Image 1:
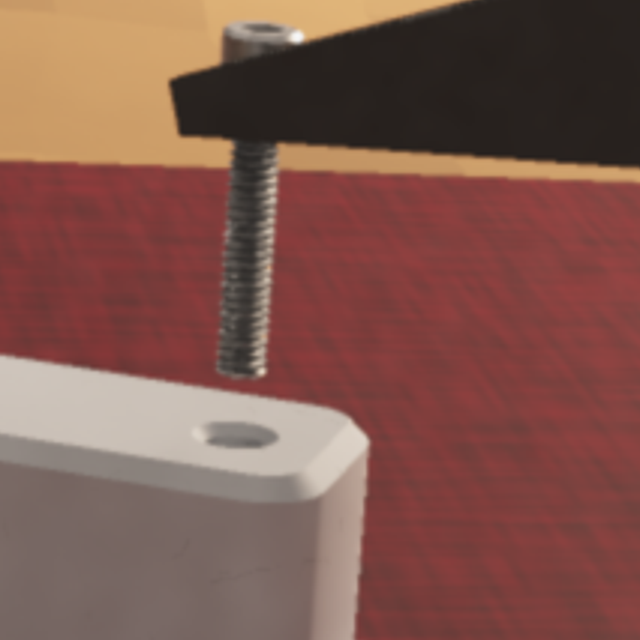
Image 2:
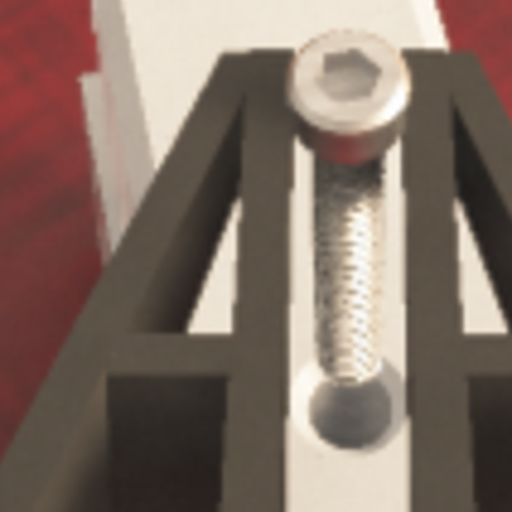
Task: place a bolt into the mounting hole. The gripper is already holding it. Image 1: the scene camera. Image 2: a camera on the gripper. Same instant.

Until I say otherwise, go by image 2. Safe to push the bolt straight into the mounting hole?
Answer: Yes. It's lined up and straight, so guide it straight in.
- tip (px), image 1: x=240, y=371
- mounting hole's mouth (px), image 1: x=235, y=434
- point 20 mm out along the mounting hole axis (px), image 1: x=251, y=195
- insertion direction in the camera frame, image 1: [-0.10, 0.93, 0.35]
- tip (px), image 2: x=349, y=356
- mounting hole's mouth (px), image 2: x=350, y=401
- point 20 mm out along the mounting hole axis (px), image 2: x=350, y=216
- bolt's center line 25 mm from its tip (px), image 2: x=347, y=109
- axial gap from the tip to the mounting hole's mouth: 5 mm
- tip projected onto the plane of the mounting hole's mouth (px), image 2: x=349, y=403
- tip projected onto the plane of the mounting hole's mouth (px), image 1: x=236, y=435
